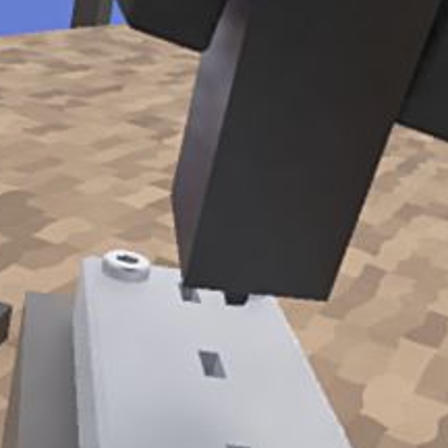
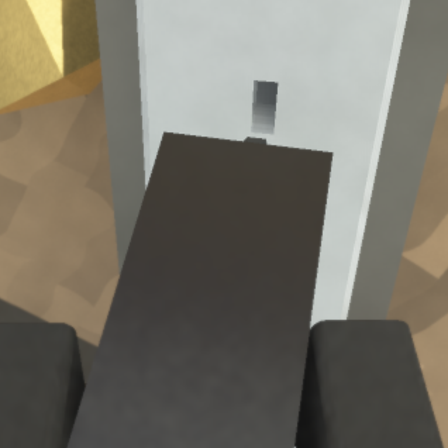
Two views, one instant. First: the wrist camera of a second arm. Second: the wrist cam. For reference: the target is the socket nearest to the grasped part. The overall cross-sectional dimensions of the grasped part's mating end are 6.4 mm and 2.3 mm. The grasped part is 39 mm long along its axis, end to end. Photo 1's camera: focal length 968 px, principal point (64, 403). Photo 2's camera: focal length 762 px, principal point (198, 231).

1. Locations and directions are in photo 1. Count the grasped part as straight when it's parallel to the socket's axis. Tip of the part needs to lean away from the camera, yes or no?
No
